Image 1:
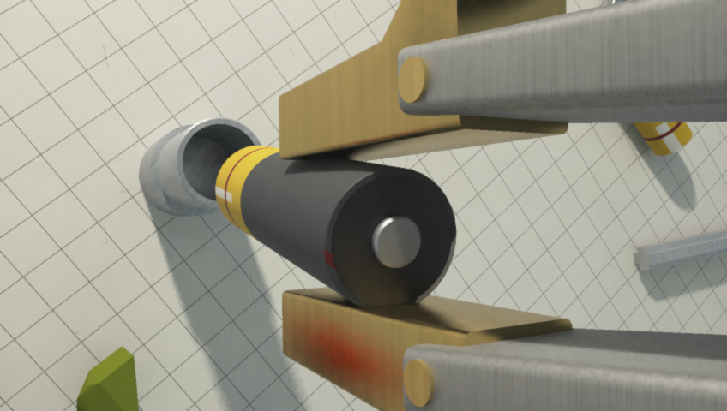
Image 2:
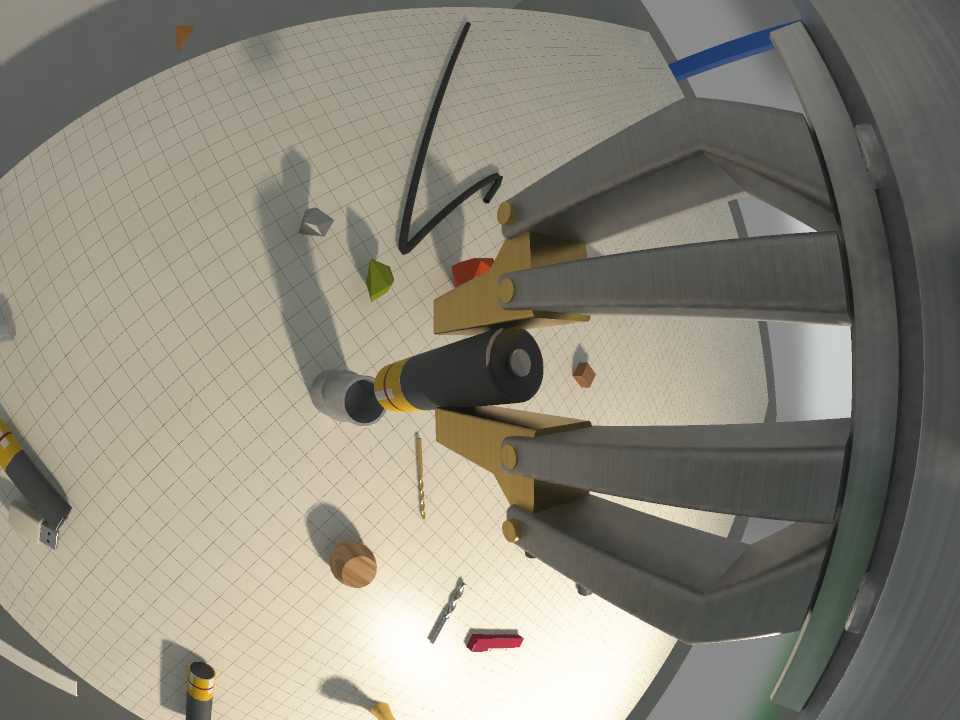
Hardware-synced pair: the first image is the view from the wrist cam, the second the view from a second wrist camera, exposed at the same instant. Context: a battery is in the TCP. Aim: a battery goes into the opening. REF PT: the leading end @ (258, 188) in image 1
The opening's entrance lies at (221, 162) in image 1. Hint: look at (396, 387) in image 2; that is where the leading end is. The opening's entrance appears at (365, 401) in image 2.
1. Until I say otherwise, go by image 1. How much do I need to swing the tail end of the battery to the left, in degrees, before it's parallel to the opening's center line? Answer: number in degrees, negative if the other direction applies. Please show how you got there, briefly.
Leading end at (258, 188)
50 mm back along its center line: (348, 223)
If it were straight, that would be at (355, 175)
The difference has a component of 5.8 px to the left
At about 6.36 px/mm, that's 5.8 / 6.36 = 0.9 mm
Its tail end leans asin(0.9 / 50) = 1° that way, so its leading end points to the right
So: -1
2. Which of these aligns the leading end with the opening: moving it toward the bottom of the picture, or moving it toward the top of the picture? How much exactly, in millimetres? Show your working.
Leading end at (258, 188), opening at (221, 162)
Gap along the axis ≈ 34.3 mm
Pushed straight in, it lands at (221, 193)
Its miss has a component of 31.3 px toward the bottom of the picture
Scale that way ≈ 3.89 px/mm
Offset = 31.3 / 3.89 = 8.0 mm
So: Up, 8.0 mm
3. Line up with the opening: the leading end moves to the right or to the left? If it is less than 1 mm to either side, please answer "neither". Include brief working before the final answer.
Leading end at (258, 188), opening at (221, 162)
Gap along the axis ≈ 34.3 mm
Pushed straight in, it lands at (221, 193)
Its miss has a component of 0.6 px to the left
Scale that way ≈ 3.89 px/mm
Offset = 0.6 / 3.89 = 0.2 mm
So: neither
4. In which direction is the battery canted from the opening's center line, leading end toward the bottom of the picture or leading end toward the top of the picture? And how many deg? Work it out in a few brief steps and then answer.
Leading end at (258, 188)
50 mm back along its center line: (348, 223)
If it were straight, that would be at (355, 175)
The difference has a component of 47.5 px toward the bottom of the picture
At about 6.94 px/mm, that's 47.5 / 6.94 = 6.8 mm
Its tail end leans asin(6.8 / 50) = 8° that way, so its leading end points toward the top of the picture
So: Up, 8°
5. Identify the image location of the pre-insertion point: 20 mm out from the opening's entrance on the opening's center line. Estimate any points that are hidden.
(241, 156)
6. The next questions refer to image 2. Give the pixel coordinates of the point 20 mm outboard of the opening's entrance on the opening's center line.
(381, 405)
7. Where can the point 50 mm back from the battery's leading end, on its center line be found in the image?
(478, 371)
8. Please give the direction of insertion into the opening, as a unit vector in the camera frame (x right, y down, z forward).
[-0.60, 0.01, 0.80]
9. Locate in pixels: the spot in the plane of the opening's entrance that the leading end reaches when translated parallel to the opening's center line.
(365, 383)
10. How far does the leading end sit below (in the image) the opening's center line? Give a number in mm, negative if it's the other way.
-7.9
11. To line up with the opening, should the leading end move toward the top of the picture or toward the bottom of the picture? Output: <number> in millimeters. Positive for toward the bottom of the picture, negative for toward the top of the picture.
7.9
